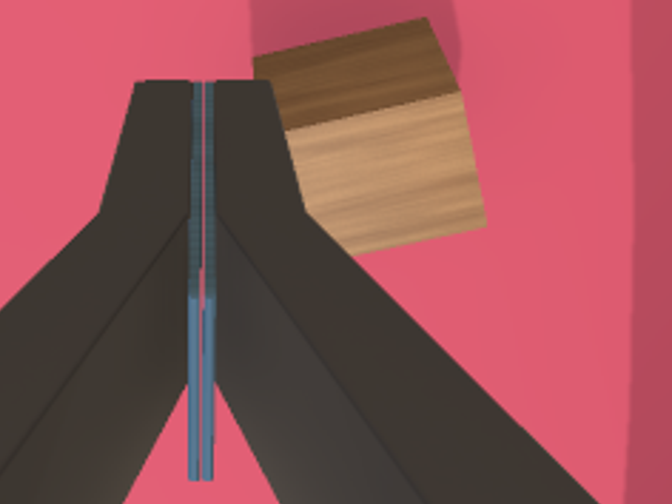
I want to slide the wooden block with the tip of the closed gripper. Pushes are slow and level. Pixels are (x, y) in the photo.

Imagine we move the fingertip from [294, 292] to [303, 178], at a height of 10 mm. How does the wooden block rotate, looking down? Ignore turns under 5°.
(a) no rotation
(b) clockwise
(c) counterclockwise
b

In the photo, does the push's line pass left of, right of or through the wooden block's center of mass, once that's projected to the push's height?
Left of it

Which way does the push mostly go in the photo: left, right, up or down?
up
